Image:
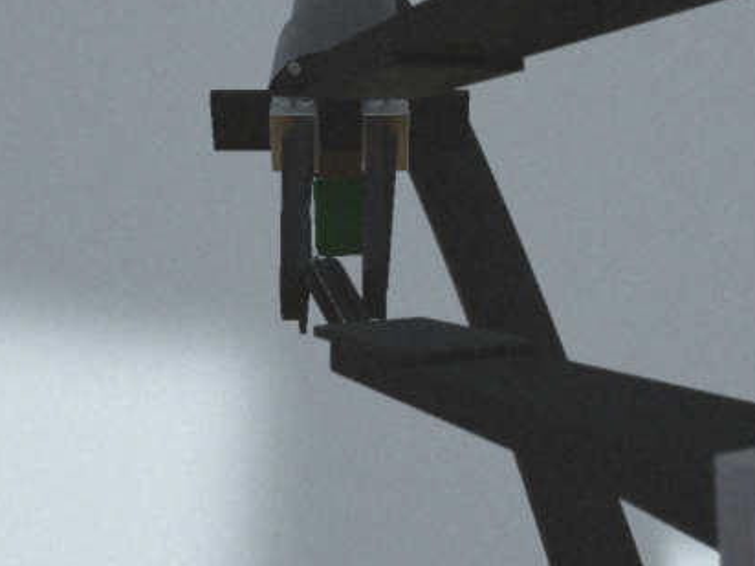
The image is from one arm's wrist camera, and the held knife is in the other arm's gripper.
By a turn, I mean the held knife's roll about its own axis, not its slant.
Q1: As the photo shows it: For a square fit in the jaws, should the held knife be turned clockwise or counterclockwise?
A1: Clockwise
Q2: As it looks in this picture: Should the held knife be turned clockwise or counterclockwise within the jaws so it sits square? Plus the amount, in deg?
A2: Clockwise, 29.3 degrees
